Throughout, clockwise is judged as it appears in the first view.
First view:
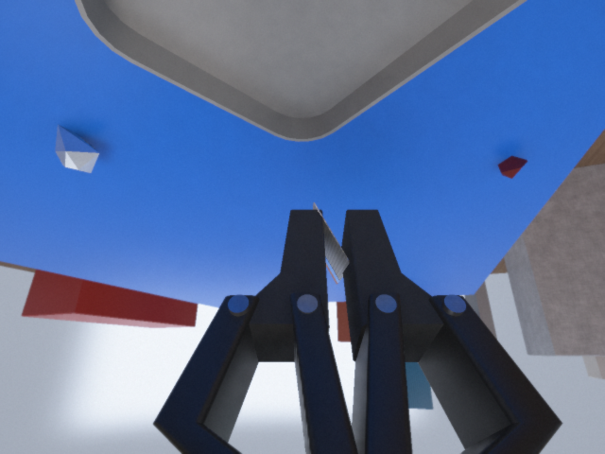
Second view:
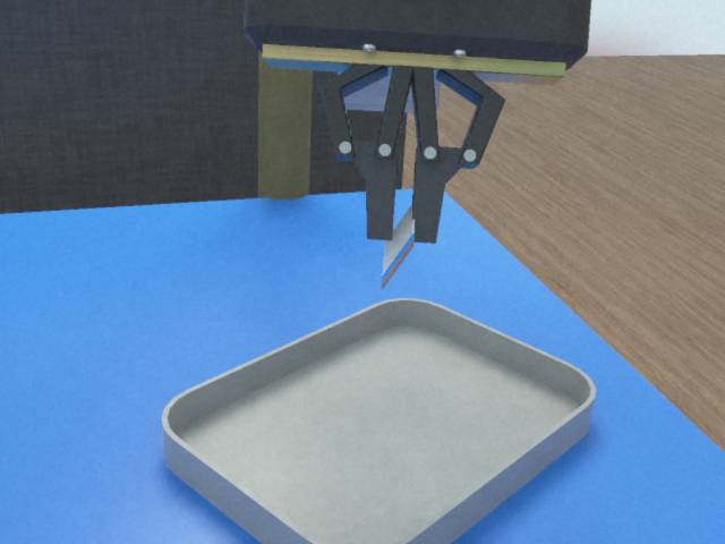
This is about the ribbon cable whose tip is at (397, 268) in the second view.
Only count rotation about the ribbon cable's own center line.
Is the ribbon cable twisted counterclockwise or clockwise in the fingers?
counterclockwise
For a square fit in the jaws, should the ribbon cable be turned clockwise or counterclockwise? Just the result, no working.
clockwise
